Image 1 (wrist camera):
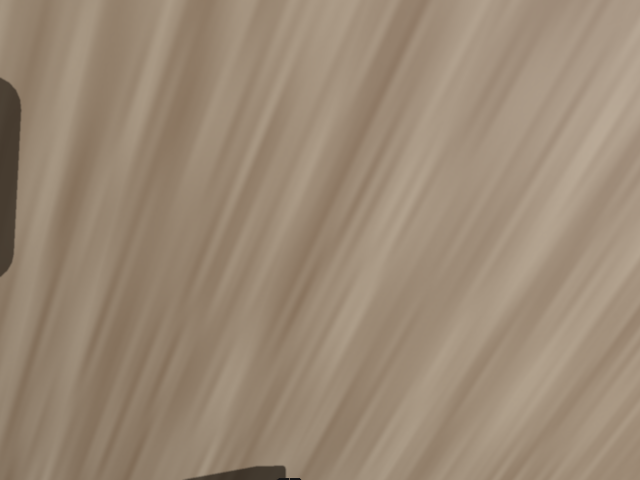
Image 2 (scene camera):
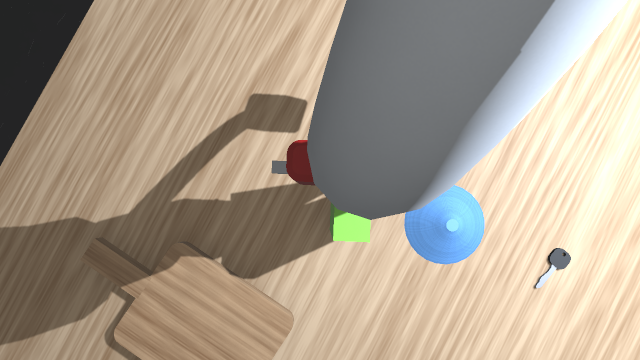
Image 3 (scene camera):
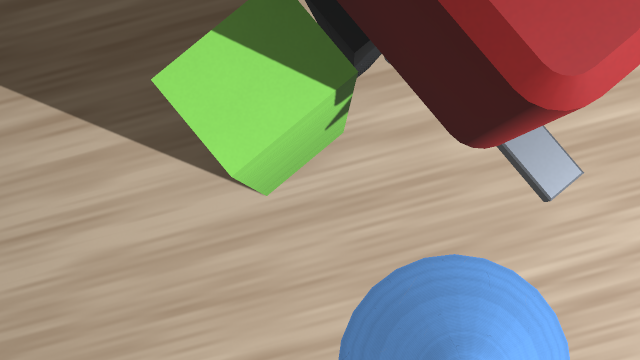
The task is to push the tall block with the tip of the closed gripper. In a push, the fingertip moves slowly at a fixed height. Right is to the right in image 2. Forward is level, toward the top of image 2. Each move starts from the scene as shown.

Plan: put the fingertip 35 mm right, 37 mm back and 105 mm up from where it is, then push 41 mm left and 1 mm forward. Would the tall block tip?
Yes

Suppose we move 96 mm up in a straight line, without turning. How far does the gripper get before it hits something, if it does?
All the way

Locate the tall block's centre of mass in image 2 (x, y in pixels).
[347, 214]
